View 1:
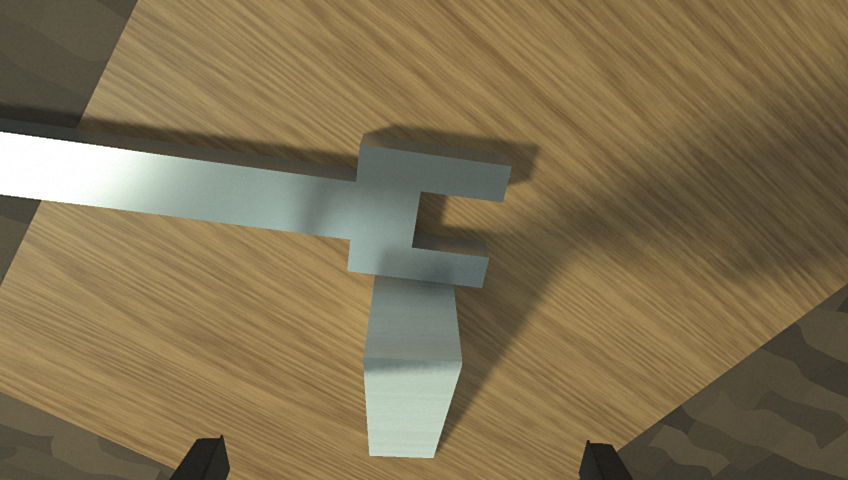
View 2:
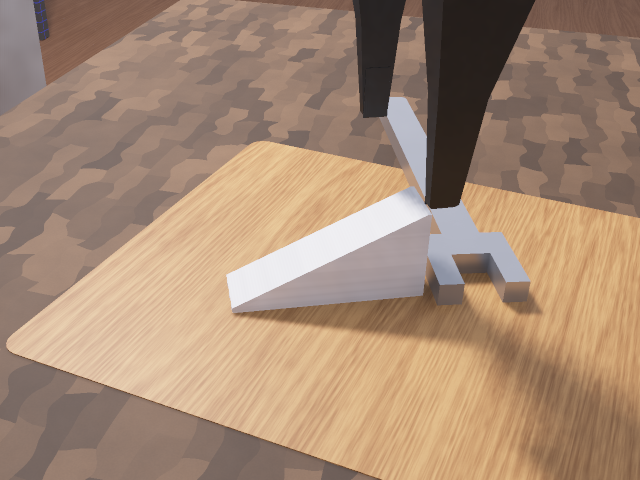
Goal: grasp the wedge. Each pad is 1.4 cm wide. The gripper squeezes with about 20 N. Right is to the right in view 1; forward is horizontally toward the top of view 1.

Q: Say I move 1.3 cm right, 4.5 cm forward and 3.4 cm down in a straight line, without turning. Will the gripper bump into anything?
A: No
